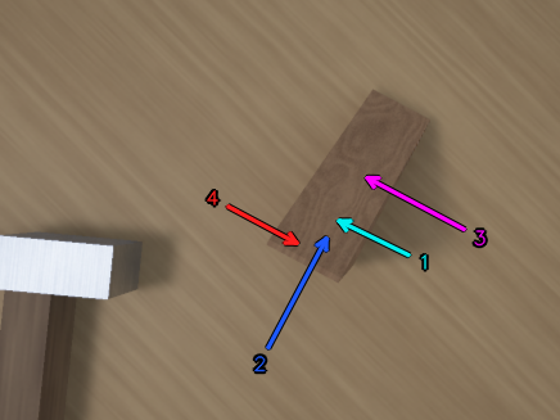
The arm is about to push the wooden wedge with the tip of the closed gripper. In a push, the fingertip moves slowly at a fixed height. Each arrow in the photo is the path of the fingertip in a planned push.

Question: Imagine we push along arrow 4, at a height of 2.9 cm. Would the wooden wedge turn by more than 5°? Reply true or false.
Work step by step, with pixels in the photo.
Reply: The push goes from [228, 206] to [296, 243].
In the photo, it goes mostly right.
The center of mass is at [347, 198]. Projected to the push's height, it's at [342, 198].
The push's line passes below the center of mass.
Pushing right, below the center of mass, turns it counterclockwise.
Answer: true
